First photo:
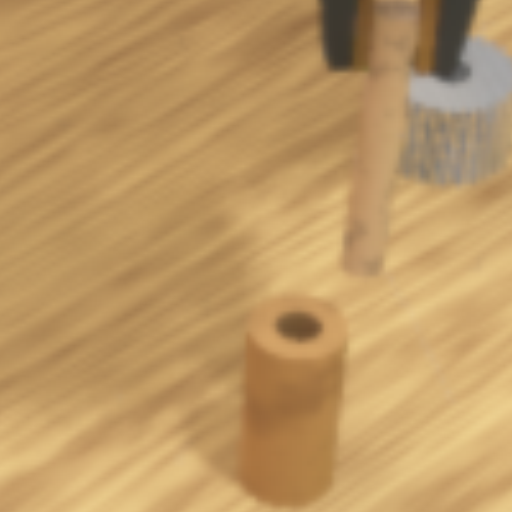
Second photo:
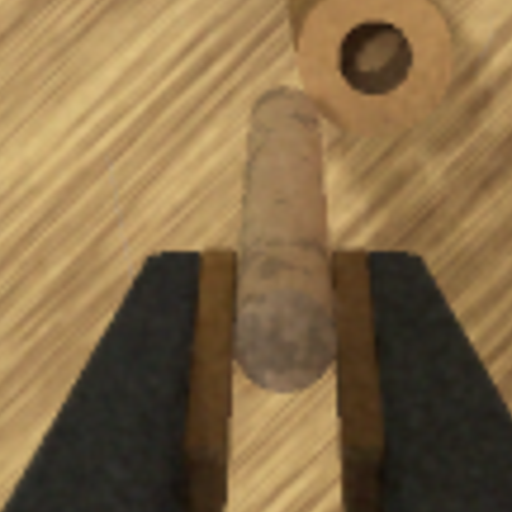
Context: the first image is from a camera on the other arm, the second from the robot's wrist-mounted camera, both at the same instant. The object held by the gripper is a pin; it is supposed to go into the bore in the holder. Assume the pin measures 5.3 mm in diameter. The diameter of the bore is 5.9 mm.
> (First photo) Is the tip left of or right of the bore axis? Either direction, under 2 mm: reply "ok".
right
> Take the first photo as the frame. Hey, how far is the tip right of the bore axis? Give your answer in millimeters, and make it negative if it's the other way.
6.9
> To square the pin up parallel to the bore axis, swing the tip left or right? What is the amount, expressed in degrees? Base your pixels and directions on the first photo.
right, 1 degree
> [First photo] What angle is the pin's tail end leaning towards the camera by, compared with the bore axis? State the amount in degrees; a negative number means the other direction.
-3
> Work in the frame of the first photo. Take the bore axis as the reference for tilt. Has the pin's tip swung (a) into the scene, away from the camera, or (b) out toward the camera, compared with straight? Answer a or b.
b
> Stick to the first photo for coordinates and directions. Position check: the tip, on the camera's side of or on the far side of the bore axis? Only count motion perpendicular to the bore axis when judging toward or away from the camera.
far side
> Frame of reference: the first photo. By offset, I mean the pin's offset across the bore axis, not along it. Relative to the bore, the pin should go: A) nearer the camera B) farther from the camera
A
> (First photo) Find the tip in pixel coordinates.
x=362, y=265
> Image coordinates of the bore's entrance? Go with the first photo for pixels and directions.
x=298, y=326
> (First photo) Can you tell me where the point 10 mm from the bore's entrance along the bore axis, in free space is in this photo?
x=304, y=259
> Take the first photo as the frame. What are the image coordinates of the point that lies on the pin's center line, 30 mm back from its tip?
x=392, y=40
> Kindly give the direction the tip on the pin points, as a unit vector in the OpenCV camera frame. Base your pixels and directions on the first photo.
[-0.09, 0.67, 0.73]
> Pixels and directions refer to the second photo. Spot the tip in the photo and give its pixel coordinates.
x=284, y=121
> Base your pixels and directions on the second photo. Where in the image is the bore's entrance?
x=375, y=57
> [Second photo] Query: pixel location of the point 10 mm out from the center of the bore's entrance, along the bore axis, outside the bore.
x=388, y=89
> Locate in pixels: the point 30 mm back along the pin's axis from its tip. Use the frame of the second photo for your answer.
x=284, y=306
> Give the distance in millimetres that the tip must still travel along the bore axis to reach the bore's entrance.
7.0 mm
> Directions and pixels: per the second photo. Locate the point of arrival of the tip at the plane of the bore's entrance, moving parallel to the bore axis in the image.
x=281, y=97
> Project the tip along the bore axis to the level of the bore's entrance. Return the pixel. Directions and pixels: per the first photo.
x=356, y=311
